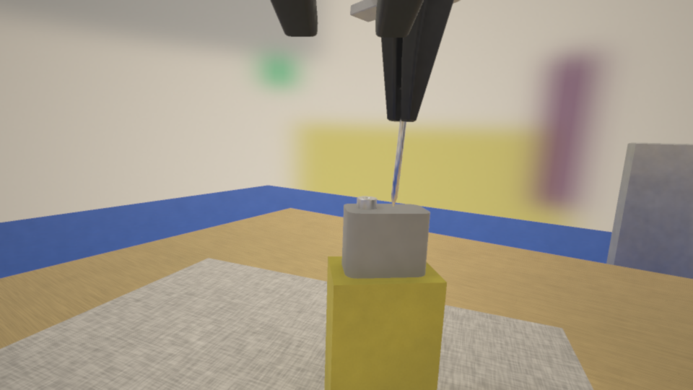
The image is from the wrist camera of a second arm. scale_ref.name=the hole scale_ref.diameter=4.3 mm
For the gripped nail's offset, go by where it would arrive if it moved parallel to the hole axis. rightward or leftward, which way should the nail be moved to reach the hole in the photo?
leftward
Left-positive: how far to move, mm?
16.1 mm
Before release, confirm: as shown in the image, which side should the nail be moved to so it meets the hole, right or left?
Left
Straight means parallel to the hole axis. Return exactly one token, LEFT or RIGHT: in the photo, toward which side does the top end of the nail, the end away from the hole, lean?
RIGHT
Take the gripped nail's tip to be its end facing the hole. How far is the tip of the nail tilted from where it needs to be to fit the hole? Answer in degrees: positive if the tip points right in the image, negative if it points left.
-3°
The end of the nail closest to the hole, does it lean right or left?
It leans left.
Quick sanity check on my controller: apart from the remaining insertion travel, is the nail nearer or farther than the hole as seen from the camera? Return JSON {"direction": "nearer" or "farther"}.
{"direction": "nearer"}
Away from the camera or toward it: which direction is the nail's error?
Toward the camera.
